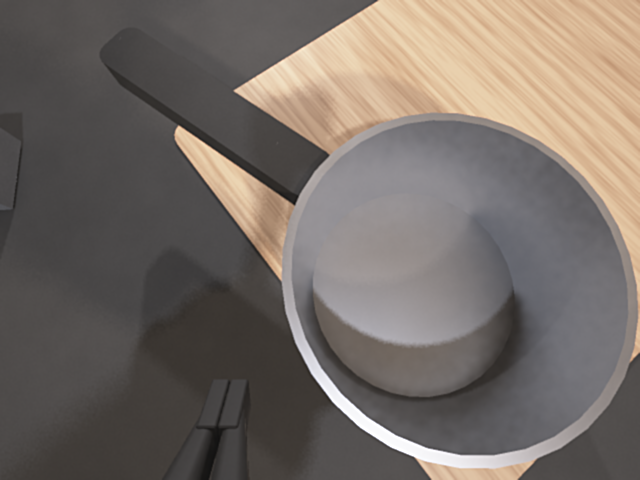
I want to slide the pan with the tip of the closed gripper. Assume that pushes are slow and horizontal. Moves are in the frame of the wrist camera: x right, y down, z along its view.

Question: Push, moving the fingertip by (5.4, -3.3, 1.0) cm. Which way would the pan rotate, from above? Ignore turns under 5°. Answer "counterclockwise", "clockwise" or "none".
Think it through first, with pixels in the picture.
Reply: The push goes from (232, 393) to (379, 296).
In the picture, it goes mostly right.
The center of mass is at (412, 272). Projected to the push's height, it's at (429, 262).
The push's line passes through the center of mass.
Pushing right, through the center of mass, slides it with almost no turn.
Answer: none
